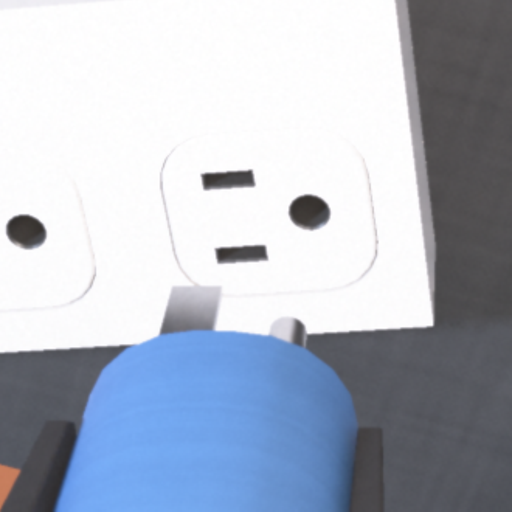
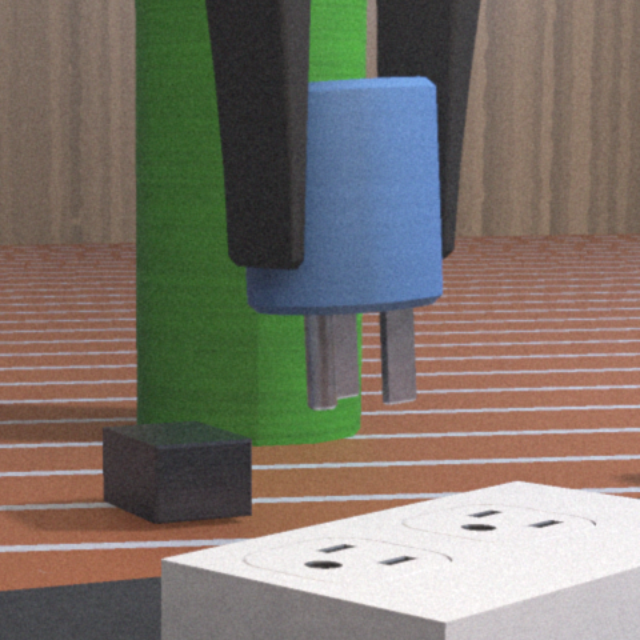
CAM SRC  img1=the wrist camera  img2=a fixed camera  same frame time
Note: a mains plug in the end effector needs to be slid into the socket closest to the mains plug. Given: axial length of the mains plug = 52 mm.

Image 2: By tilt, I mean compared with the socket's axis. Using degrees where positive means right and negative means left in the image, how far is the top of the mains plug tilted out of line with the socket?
-3°
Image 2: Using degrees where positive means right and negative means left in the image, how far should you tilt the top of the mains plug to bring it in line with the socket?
3°
